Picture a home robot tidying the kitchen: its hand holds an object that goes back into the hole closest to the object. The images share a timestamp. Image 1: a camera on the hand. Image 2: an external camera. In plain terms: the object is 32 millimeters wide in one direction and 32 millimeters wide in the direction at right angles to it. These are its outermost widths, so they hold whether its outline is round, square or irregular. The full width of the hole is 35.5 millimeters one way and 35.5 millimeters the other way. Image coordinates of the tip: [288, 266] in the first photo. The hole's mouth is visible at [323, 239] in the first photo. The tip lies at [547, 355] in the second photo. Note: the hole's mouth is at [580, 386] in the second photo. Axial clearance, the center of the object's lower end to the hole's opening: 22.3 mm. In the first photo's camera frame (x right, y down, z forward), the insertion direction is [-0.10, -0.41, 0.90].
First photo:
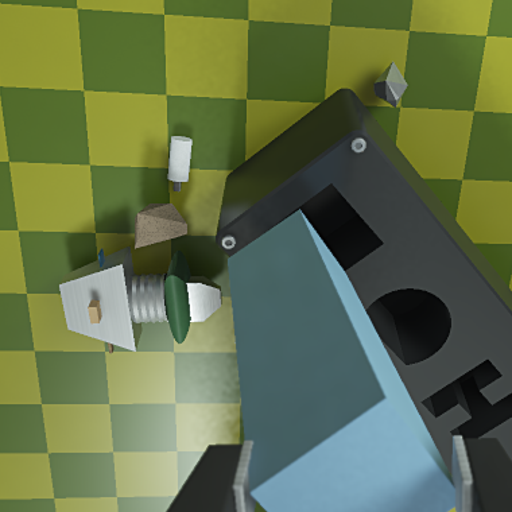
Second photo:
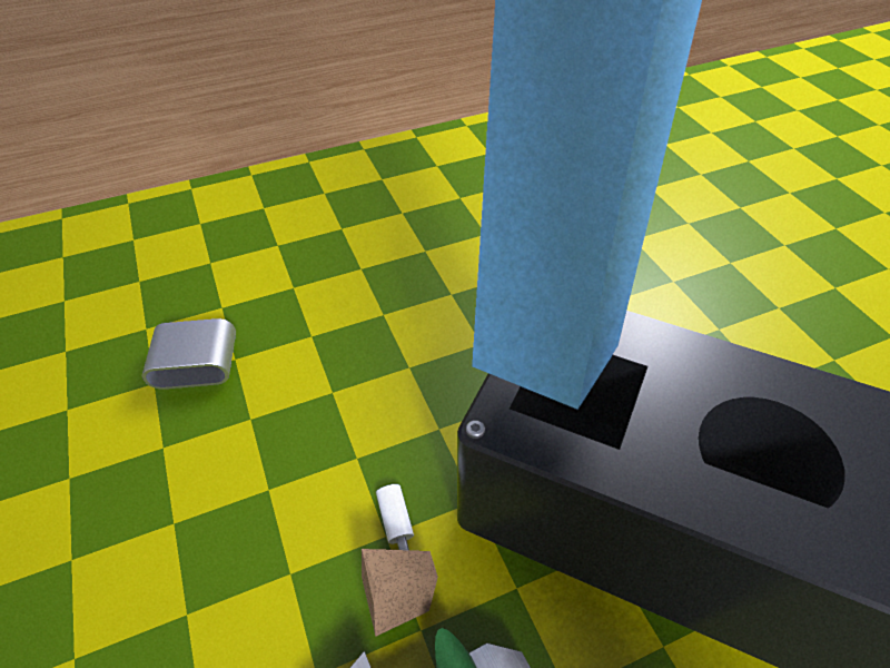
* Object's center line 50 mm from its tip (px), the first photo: [307, 328]
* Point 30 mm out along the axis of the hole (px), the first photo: [328, 278]
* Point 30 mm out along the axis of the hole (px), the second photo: [595, 323]
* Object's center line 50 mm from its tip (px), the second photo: [571, 196]
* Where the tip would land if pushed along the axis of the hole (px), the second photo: [539, 401]
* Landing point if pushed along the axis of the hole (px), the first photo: [287, 237]
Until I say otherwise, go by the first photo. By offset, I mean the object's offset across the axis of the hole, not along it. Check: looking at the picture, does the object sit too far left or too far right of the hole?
Too far left
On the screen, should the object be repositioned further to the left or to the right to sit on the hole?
It should be repositioned further to the right.
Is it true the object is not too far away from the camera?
Yes
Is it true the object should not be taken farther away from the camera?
No
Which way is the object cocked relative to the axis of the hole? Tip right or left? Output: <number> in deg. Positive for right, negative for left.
-7
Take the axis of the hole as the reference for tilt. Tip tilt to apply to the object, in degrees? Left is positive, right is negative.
-7°
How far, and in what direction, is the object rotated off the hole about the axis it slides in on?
6 degrees clockwise
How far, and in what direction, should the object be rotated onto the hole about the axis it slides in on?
6 degrees counterclockwise
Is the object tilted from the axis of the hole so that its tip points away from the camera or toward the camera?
Away
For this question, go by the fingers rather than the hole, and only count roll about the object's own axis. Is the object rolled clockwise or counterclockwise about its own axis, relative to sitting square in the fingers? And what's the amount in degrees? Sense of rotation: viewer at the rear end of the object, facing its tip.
Counterclockwise, 31 deg
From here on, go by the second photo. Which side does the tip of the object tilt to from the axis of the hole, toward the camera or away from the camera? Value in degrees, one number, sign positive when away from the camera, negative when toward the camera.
-11
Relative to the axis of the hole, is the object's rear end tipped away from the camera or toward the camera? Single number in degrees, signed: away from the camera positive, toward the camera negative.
11
